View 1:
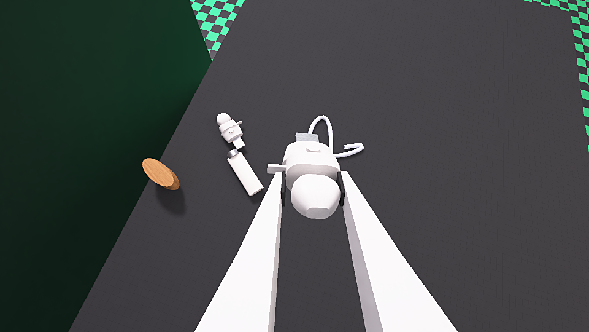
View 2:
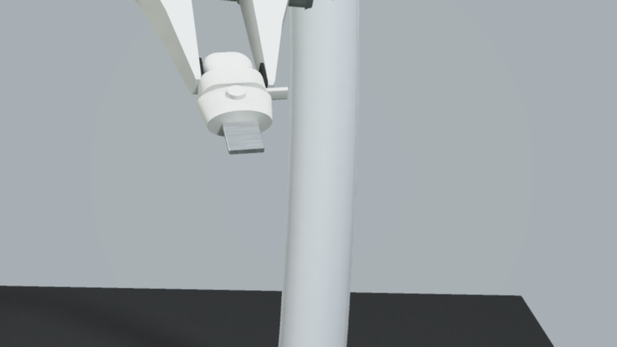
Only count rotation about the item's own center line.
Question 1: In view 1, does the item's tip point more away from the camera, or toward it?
Away
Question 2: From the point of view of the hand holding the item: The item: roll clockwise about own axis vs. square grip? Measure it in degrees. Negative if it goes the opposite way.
7
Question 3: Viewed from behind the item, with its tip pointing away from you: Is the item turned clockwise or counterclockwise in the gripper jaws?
Clockwise
